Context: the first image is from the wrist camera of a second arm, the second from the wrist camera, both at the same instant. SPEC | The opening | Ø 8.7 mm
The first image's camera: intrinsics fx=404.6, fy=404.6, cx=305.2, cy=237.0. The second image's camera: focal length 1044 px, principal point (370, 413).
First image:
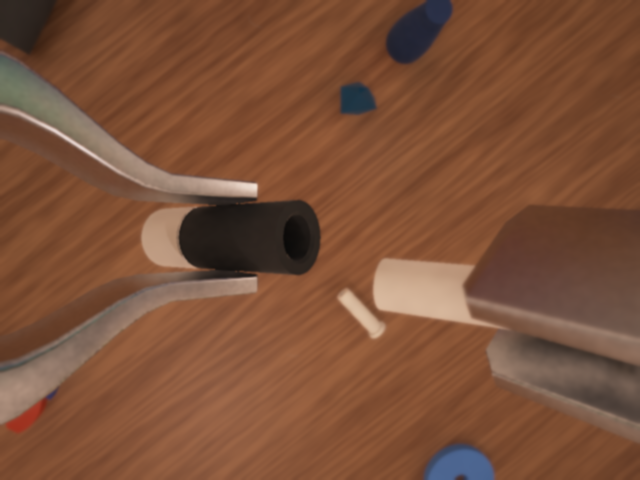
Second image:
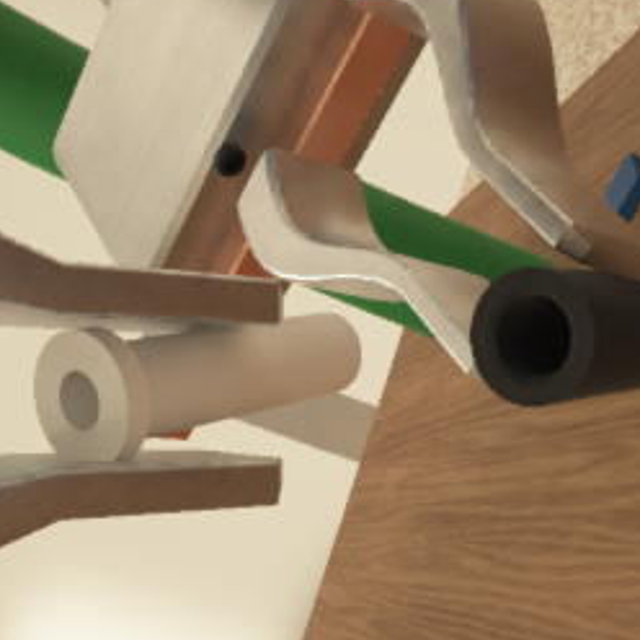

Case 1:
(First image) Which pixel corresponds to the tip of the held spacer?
(383, 284)
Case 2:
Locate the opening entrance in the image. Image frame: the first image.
(299, 237)
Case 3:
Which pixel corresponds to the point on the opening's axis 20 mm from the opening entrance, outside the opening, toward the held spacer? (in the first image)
(400, 237)
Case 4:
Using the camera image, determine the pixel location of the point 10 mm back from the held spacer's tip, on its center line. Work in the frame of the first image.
(456, 292)
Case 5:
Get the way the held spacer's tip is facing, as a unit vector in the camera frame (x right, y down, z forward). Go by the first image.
[-0.84, -0.05, 0.53]
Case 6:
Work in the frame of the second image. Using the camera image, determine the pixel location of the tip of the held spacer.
(329, 352)
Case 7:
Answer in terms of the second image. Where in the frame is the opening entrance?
(529, 337)
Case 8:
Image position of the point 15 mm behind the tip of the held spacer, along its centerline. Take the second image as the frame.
(215, 374)
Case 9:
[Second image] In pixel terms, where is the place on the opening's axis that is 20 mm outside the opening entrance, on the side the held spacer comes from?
(420, 344)
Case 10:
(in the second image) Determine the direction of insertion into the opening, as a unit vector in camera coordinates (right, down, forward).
[0.59, -0.09, 0.80]
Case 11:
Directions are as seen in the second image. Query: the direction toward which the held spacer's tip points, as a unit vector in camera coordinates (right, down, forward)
[0.58, -0.17, 0.80]
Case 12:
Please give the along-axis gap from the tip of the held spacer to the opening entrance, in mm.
20.4
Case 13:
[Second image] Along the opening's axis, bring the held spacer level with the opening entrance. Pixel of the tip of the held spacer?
(448, 344)
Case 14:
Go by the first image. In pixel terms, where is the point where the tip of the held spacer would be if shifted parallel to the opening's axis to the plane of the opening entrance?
(275, 276)
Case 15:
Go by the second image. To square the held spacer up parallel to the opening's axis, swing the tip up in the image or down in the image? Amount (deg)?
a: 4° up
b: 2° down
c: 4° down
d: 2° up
c
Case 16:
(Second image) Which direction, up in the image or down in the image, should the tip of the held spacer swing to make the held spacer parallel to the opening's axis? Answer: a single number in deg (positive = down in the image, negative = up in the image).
+4
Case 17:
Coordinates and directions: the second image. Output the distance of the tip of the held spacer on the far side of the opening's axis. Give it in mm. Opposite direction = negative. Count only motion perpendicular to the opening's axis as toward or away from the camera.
+9.8
